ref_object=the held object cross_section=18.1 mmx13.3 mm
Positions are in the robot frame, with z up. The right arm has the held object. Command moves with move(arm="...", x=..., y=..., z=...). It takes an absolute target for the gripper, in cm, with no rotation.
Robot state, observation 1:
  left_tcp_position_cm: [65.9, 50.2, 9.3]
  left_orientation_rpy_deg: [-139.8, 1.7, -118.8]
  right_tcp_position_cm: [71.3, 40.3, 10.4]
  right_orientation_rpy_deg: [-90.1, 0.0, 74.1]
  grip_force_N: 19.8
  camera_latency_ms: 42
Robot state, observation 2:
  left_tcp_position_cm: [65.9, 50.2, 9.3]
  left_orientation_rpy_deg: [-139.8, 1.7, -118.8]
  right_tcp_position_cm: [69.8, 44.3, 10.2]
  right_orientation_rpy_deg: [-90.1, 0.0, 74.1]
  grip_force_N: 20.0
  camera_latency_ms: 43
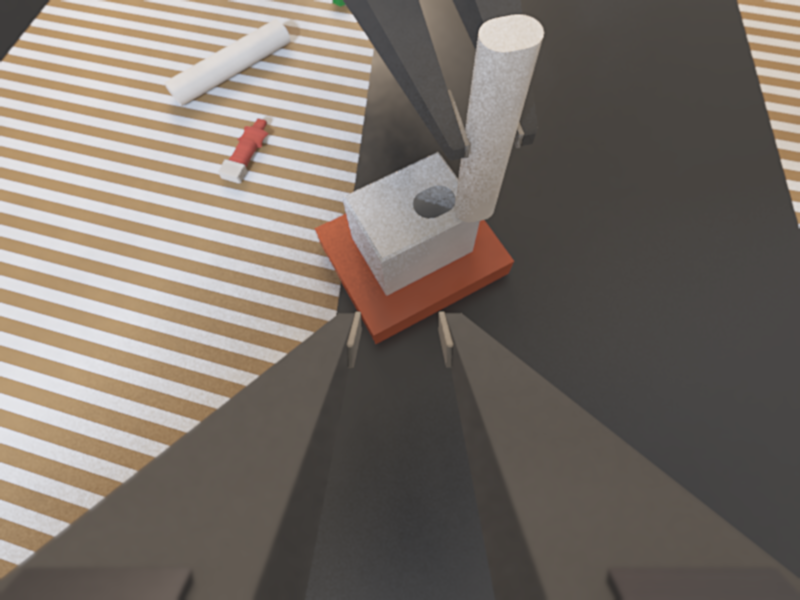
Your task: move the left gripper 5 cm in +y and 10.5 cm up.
move(arm="left", x=65.9, y=55.2, z=19.8)

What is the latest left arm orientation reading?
[-139.8, 1.7, -118.8]

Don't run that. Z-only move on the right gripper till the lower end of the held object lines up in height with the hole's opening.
move(arm="right", x=69.8, y=44.3, z=10.1)
